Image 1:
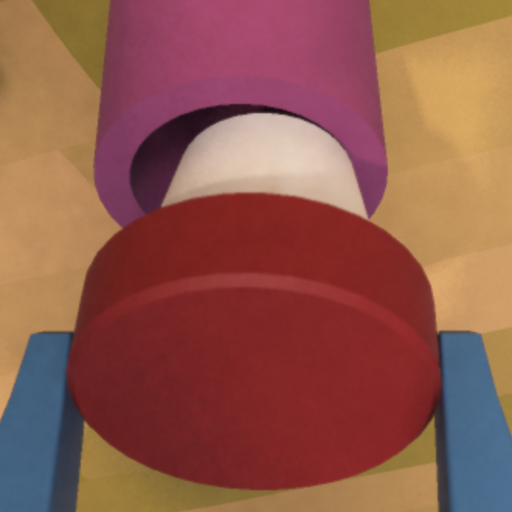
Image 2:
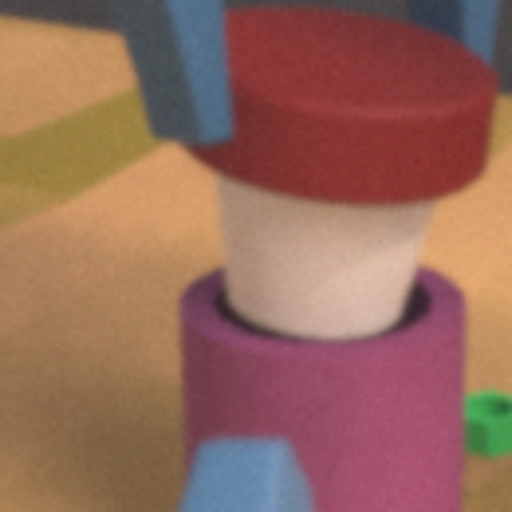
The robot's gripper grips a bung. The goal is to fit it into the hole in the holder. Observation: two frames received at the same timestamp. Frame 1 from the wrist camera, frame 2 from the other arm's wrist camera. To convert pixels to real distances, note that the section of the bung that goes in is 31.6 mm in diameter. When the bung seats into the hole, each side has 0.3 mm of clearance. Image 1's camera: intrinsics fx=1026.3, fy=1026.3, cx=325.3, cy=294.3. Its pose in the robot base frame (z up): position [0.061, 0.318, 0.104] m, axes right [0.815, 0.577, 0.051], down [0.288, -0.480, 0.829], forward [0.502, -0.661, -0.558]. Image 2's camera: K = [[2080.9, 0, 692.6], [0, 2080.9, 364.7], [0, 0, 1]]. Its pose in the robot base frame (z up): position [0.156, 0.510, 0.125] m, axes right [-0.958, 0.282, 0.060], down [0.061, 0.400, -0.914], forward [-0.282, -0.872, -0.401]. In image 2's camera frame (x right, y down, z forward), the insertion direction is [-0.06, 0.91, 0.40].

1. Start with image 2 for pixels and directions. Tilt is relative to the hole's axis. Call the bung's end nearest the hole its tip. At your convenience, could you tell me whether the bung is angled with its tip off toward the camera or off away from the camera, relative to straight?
Away
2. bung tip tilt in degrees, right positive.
-6
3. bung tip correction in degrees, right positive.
6
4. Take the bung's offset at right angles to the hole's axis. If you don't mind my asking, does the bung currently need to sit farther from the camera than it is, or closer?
farther
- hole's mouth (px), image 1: (242, 183)
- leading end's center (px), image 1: (267, 181)
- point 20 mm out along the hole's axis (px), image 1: (243, 298)
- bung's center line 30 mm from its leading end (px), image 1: (257, 350)
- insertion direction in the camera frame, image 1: [-0.05, -0.83, 0.56]
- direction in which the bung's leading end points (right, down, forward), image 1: [0.00, -0.77, 0.64]
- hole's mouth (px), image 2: (324, 300)
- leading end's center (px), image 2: (315, 301)
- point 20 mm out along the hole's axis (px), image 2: (322, 172)
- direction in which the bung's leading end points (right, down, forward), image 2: [-0.17, 0.89, 0.42]
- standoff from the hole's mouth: 2 mm
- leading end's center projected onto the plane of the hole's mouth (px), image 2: (315, 311)
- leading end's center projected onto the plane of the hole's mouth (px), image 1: (266, 172)
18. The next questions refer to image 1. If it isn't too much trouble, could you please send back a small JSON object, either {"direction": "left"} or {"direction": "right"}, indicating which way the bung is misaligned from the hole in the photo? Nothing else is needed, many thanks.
{"direction": "right"}
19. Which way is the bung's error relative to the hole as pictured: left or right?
Right
